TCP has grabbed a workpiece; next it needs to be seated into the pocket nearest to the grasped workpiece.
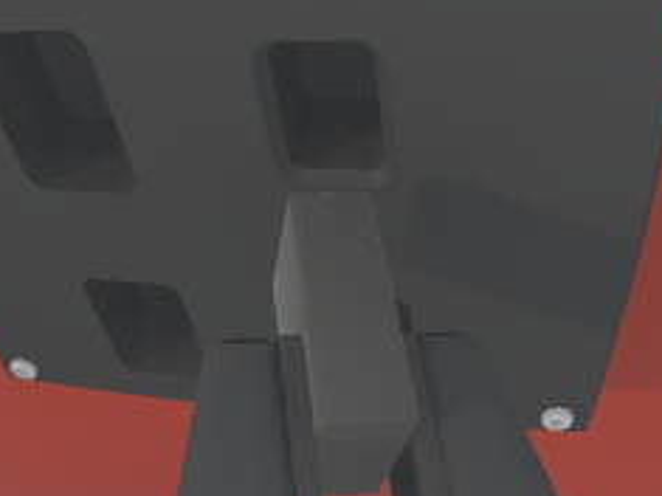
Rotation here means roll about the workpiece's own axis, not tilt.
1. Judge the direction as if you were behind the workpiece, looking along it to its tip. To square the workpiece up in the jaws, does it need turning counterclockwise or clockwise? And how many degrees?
0 degrees
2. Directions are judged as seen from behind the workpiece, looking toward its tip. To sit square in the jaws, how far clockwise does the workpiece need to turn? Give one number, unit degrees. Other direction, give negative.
0
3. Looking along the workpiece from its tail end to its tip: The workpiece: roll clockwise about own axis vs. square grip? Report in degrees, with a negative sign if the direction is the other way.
0
